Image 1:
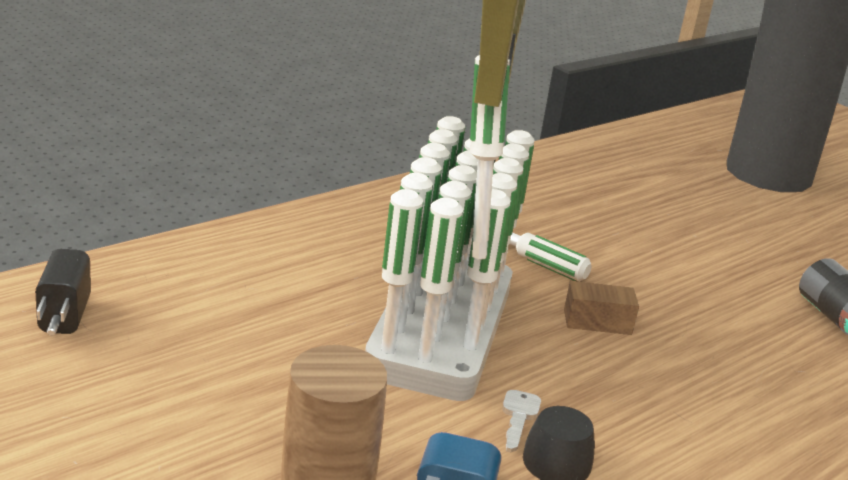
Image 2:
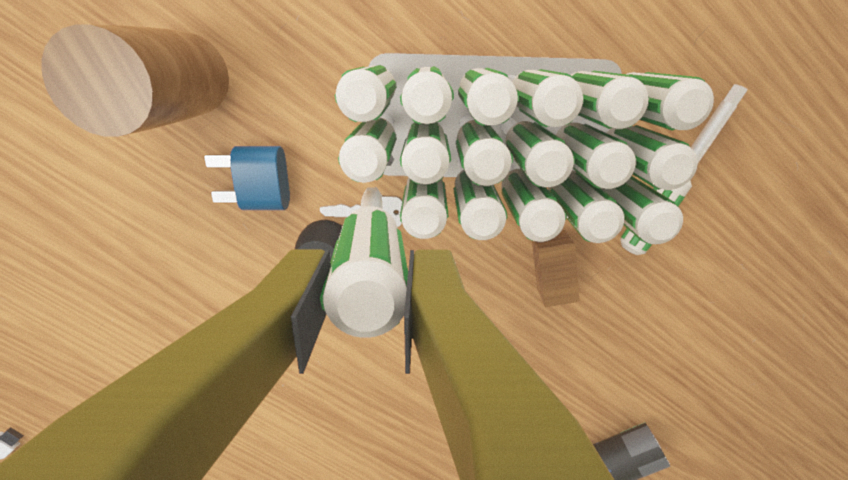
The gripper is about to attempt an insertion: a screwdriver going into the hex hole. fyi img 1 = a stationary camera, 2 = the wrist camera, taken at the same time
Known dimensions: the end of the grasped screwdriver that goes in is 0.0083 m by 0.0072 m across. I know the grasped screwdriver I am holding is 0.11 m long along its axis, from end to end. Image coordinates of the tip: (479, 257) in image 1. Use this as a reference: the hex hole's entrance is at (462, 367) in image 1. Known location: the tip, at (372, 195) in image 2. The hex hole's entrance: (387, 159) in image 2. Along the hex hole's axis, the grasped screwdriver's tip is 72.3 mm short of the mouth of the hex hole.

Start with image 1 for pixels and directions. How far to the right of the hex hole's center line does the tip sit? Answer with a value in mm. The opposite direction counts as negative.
-0.7
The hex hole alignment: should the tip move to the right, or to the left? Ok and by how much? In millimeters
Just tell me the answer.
0.7 mm right
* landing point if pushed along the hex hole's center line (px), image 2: (386, 158)
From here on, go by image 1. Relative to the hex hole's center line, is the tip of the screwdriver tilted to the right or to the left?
right
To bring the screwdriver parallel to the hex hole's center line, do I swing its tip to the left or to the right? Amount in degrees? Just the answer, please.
5° left
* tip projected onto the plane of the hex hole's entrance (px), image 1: (461, 367)
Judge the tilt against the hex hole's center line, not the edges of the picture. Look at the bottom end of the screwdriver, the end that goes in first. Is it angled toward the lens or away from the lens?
toward
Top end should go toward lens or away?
toward
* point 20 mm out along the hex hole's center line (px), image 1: (467, 338)
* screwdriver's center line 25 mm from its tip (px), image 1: (482, 213)
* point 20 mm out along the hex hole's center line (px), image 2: (383, 167)
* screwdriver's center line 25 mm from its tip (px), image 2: (371, 208)
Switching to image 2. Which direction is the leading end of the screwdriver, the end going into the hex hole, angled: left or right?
left
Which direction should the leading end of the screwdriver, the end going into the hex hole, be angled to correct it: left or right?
right
